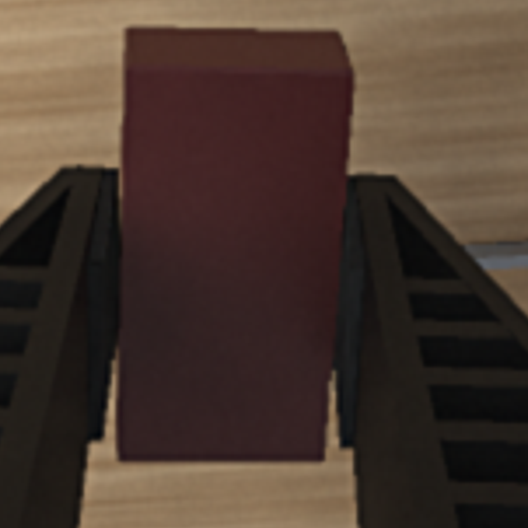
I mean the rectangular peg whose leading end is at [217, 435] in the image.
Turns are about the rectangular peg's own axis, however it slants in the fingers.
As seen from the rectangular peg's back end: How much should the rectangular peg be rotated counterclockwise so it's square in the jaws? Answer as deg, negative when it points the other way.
-5
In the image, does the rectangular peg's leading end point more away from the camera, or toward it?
Away
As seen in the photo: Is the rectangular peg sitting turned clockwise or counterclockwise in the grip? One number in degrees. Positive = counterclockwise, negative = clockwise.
+5
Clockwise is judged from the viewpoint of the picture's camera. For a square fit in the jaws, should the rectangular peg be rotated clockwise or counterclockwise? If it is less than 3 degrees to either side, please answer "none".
Clockwise
